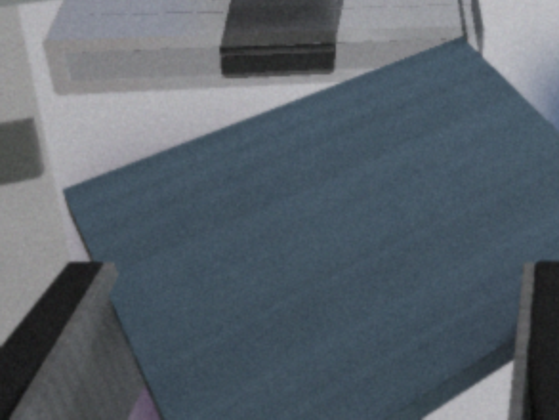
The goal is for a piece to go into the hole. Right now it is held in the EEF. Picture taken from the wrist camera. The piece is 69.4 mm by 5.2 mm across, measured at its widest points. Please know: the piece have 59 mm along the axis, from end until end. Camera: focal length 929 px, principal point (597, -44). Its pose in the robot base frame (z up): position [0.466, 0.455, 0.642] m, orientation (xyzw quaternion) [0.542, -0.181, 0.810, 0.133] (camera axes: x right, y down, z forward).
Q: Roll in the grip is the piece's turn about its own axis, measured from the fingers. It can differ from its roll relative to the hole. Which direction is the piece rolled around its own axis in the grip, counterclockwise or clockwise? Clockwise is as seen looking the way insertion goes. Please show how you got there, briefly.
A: Across its leading end, its midline runs from (65, 200) to (461, 46)
Square in the fingers, that would run from (75, 224) to (459, 24)
So it's rolled about 9° clockwise
=> Clockwise
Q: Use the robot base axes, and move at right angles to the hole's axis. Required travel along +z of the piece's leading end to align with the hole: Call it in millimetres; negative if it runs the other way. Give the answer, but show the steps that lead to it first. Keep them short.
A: Move right ≈ -3.1 mm, along [-0.15, -0.22, 0.96]
Move farther from the camera ≈ 1.1 mm, along [0.13, -0.97, -0.20]
z: -3.1 × 0.96 + 1.1 × -0.2 = -3.2 mm
=> -3.2
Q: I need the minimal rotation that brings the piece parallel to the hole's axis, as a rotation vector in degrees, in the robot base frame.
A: [3, -28, -4]
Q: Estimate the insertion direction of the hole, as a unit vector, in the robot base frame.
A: [0.98, 0.10, 0.18]
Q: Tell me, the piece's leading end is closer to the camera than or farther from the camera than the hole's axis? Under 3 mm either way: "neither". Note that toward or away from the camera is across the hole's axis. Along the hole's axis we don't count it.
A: neither
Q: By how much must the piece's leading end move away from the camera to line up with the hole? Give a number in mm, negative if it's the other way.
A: 1.1
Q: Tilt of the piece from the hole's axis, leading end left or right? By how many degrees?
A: Left, 28°
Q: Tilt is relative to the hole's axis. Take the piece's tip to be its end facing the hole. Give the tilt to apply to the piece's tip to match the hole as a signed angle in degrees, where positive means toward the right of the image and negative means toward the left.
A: +28°
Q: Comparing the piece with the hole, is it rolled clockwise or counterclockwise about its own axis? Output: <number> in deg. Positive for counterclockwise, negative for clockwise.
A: 1
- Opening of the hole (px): (276, 59)
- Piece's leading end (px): (288, 113)
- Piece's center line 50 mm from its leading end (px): (443, 324)
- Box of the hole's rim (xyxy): [64, 38, 467, 81]
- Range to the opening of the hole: 18.3 cm
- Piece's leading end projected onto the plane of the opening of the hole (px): (294, 55)
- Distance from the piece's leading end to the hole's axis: 3.3 mm
